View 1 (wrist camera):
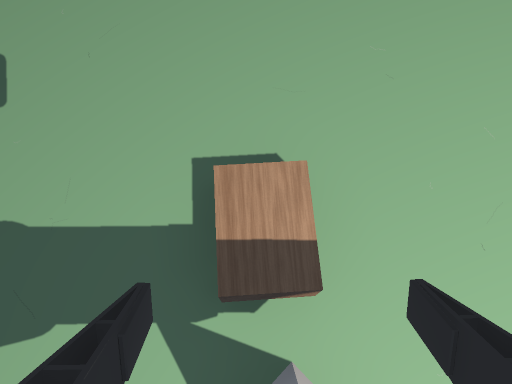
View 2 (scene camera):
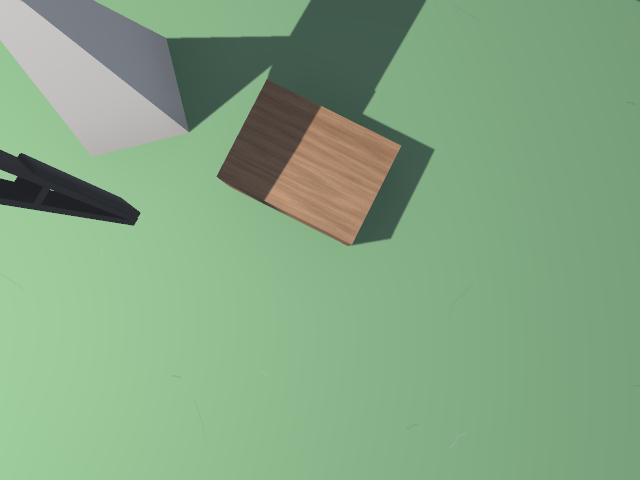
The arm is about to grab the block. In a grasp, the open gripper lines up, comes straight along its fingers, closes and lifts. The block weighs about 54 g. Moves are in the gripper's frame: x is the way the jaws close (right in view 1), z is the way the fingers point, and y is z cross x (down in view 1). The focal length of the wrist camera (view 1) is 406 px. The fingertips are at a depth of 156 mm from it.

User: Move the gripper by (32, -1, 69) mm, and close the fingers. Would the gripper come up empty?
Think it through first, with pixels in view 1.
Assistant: Open fingertips: (239, 234) and (417, 232)
Their height above the table: 8 mm
Way in: a finger hits the block at (234, 269).
Answer: Yes.

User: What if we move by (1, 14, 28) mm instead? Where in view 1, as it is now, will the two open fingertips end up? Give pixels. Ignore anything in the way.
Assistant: (170, 297) and (383, 294)

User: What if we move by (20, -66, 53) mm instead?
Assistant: (212, 115) and (419, 114)

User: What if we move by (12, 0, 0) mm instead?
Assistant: (184, 301) and (439, 297)
